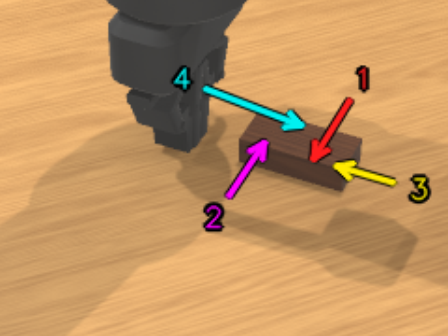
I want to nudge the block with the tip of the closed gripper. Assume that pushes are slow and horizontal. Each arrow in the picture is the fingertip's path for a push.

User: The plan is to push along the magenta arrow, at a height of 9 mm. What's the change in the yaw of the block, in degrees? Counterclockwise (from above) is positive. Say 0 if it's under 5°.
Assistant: -38
